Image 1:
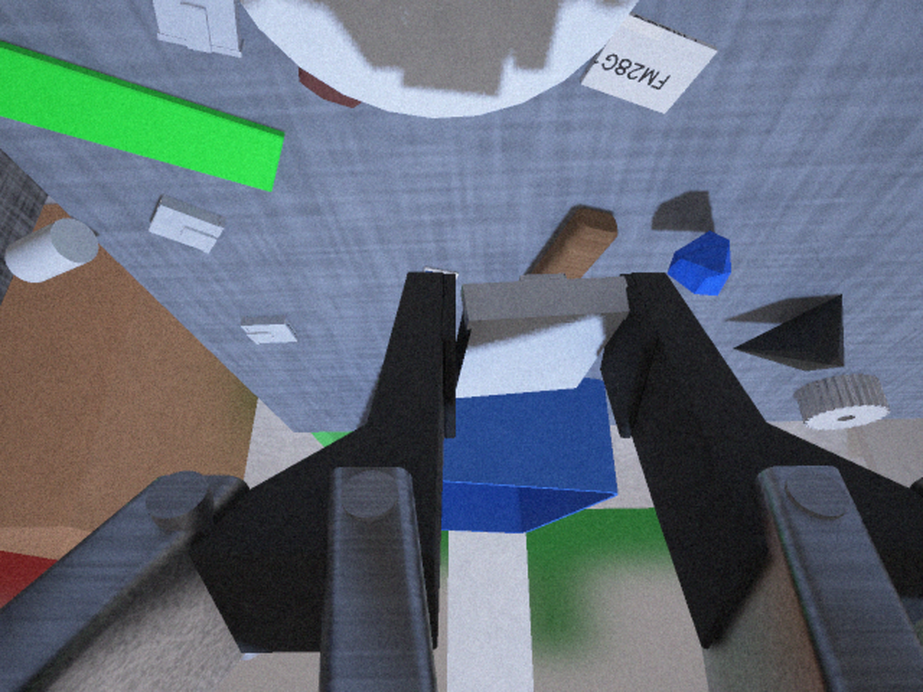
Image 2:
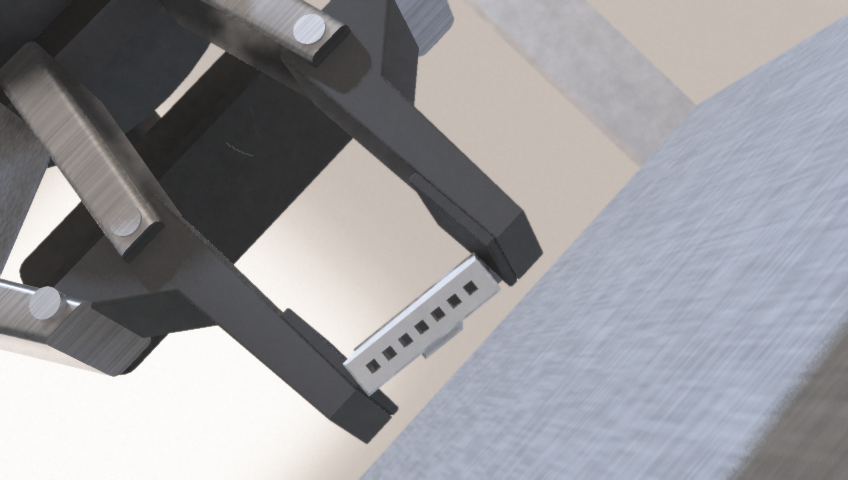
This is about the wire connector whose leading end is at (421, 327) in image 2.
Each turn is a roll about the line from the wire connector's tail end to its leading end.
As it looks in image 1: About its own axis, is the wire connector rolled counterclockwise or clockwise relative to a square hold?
counterclockwise
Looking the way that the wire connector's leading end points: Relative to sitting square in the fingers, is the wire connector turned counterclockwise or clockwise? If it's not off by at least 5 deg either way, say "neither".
counterclockwise
